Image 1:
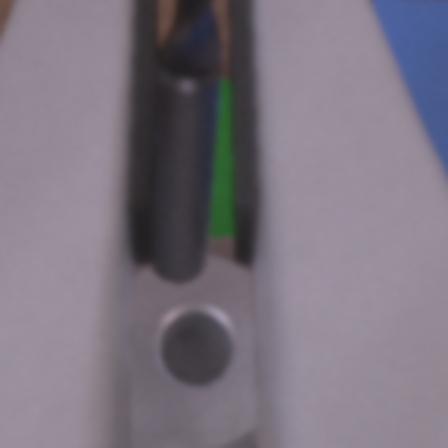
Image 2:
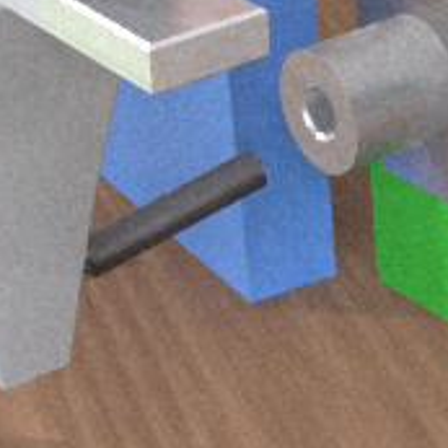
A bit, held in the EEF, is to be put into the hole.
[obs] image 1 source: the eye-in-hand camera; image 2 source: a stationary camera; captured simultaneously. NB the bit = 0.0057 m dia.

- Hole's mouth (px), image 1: (196, 345)
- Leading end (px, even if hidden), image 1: (177, 260)
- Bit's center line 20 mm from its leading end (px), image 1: (184, 128)
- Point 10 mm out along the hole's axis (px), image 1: (199, 307)
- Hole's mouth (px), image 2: (318, 112)
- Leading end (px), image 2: (257, 167)
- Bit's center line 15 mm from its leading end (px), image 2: (168, 215)
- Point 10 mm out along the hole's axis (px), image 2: (260, 134)
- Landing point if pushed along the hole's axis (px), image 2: (327, 140)
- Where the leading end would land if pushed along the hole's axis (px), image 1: (176, 308)
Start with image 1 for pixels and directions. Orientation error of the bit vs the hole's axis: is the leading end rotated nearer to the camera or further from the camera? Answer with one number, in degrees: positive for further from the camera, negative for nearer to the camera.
-9
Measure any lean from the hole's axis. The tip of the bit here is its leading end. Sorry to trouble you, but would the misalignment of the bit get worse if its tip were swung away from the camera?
No
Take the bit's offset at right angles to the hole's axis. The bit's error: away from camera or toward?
Away from the camera.
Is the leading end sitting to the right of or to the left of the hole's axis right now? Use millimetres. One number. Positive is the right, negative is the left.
-2.3
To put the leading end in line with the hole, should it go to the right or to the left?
Right
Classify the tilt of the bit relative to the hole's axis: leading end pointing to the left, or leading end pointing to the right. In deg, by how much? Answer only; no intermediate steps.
0°
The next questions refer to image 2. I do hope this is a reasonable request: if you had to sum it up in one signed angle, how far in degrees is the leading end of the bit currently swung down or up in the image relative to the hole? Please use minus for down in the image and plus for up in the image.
+7°
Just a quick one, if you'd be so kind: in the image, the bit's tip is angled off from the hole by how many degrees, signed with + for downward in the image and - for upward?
-7°
